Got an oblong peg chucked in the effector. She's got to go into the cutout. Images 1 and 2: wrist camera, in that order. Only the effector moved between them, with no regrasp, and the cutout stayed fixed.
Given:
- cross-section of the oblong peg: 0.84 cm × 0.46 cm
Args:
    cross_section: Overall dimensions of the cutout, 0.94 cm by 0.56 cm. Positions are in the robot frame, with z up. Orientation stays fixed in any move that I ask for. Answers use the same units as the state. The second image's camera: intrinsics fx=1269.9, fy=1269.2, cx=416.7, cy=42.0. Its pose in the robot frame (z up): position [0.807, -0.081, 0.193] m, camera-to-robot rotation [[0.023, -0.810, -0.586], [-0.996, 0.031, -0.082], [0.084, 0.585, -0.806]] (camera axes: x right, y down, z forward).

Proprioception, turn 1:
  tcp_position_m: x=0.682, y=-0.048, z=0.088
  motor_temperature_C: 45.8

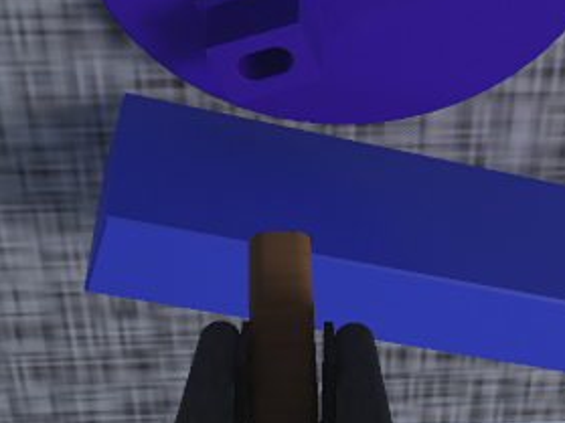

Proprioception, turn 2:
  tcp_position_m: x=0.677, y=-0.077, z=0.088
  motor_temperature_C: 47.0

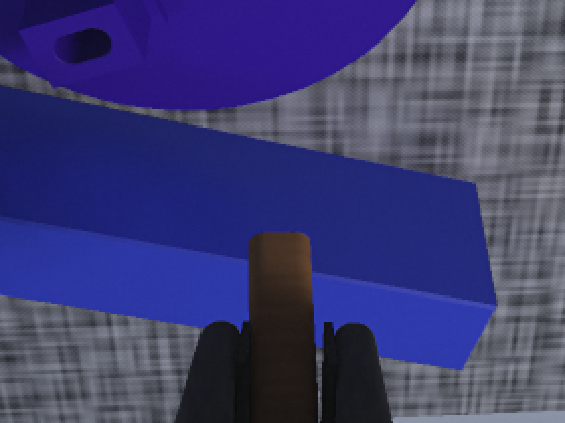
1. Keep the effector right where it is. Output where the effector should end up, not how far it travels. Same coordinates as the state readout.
x=0.677, y=-0.077, z=0.088
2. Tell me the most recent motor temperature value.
47.0 C
